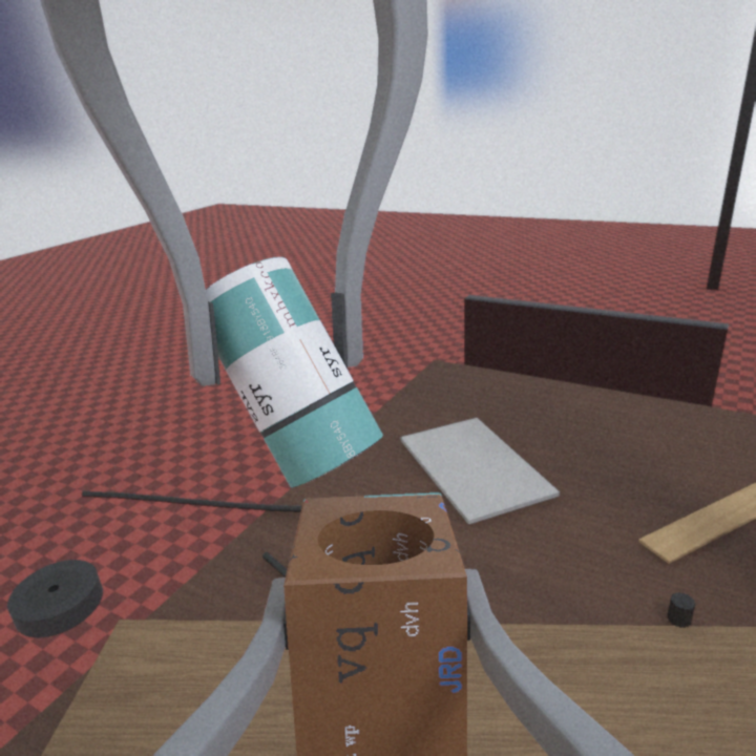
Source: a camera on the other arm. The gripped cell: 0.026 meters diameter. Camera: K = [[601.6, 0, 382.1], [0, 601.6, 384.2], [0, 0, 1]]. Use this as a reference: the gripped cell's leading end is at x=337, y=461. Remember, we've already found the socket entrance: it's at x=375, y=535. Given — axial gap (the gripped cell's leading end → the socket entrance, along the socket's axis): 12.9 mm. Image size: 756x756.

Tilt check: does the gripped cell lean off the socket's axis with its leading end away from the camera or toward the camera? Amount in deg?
13° toward
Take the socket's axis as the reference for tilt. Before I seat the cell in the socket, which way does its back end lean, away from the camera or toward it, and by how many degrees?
Away from the camera, by 13 degrees.
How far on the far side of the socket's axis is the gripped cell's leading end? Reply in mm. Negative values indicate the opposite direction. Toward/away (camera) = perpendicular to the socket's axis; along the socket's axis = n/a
15
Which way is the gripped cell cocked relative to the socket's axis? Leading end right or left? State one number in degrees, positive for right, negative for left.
26
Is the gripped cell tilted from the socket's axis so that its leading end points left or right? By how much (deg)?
26° right
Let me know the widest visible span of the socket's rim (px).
116
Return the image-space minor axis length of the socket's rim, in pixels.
54
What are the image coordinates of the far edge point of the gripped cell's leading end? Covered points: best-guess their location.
x=343, y=453
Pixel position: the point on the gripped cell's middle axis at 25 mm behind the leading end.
x=288, y=372
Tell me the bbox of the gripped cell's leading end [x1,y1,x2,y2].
[291, 436, 383, 488]
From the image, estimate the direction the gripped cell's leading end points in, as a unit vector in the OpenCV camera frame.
[0.48, 0.88, 0.02]
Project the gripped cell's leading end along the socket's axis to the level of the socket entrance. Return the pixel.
x=340, y=510
